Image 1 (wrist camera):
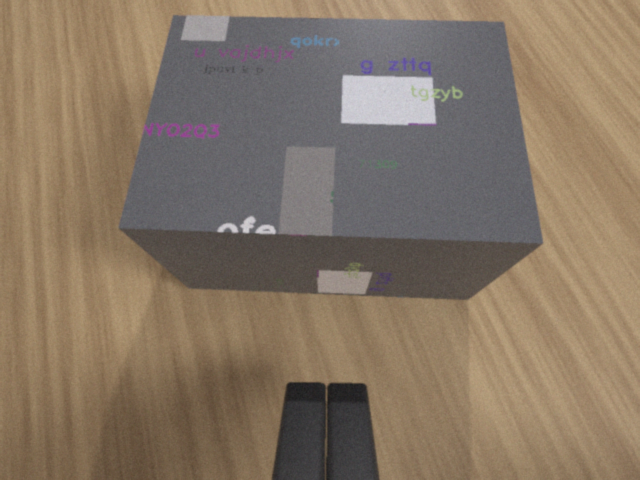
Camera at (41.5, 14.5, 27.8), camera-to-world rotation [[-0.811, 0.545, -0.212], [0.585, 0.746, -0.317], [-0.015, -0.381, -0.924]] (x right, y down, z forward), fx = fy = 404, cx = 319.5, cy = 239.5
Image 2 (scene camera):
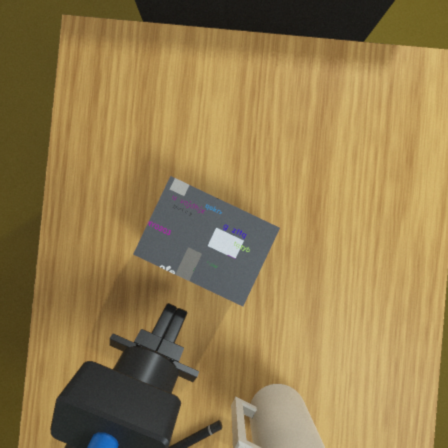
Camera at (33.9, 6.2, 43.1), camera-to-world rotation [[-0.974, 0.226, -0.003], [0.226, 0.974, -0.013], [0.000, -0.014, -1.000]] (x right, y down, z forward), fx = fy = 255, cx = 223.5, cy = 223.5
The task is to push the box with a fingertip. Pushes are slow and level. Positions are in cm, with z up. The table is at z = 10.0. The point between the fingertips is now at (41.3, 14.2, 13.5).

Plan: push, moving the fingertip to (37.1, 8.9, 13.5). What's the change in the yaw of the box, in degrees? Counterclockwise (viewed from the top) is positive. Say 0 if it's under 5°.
0
